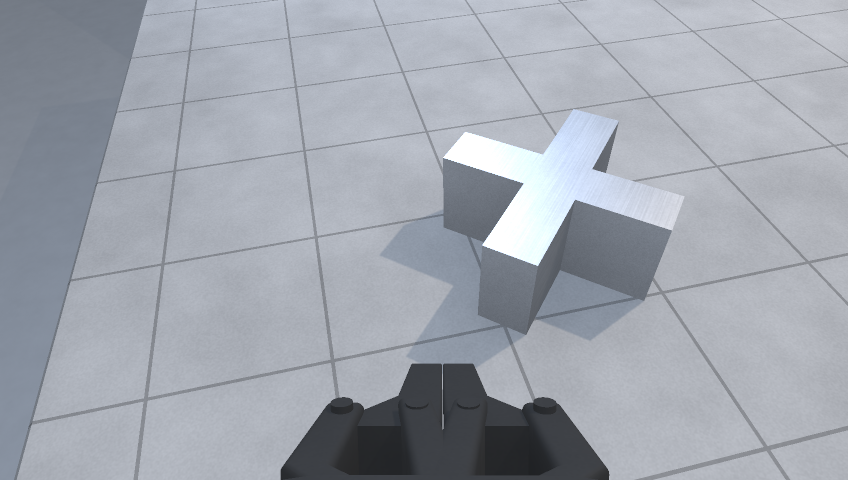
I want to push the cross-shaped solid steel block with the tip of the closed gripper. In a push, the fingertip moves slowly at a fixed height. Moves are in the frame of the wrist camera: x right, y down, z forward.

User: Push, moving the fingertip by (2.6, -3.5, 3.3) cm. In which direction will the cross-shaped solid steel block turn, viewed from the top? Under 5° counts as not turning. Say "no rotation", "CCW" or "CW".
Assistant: no rotation

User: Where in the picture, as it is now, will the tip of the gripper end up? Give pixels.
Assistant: (524, 256)

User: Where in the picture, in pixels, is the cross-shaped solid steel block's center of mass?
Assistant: (551, 213)

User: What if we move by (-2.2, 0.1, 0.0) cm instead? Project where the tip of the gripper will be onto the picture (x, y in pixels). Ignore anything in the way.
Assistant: (353, 403)
